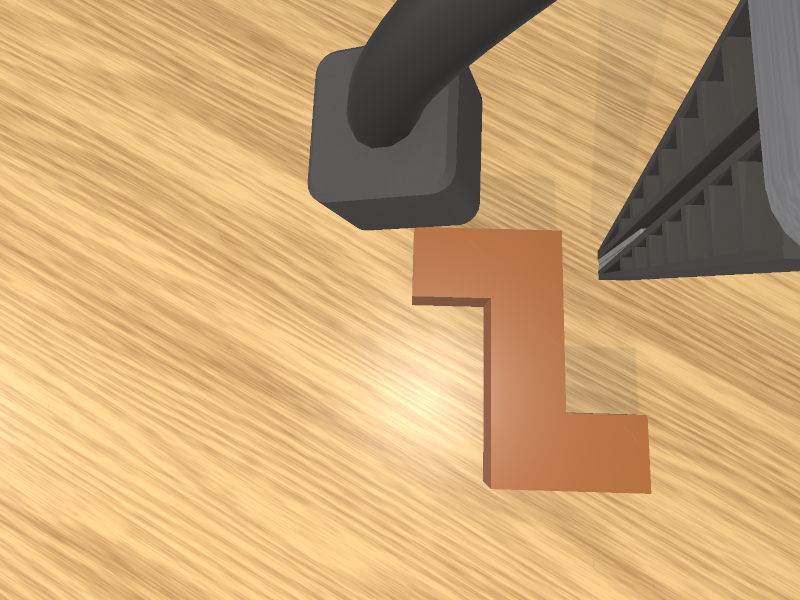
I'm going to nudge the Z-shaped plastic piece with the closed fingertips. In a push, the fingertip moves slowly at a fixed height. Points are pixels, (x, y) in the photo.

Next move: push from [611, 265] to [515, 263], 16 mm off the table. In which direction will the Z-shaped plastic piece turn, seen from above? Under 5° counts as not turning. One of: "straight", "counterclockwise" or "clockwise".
counterclockwise
